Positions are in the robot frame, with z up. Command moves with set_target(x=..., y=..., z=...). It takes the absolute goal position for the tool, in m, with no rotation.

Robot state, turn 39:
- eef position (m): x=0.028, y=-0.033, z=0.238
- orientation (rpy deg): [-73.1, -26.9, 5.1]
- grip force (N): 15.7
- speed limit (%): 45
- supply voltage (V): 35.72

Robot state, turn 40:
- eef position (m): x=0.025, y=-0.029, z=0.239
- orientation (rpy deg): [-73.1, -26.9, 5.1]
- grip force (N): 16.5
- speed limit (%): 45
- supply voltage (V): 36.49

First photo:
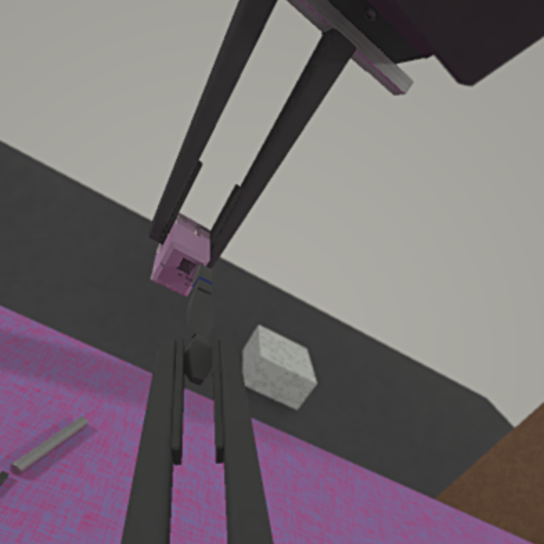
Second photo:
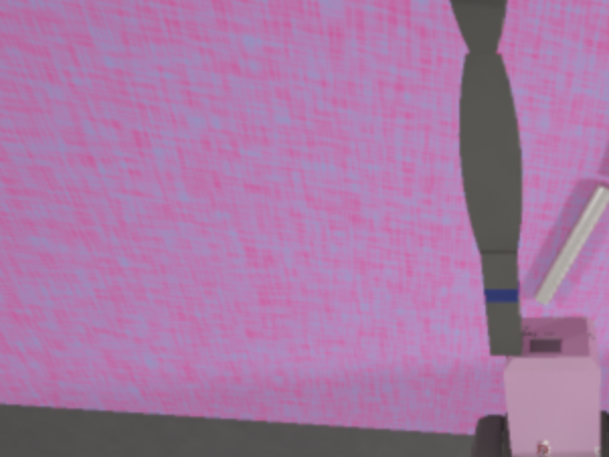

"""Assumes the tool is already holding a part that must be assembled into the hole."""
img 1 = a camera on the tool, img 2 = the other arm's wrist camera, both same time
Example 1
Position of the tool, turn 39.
x=0.028, y=-0.033, z=0.238
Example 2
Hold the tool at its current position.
set_target(x=0.025, y=-0.029, z=0.239)
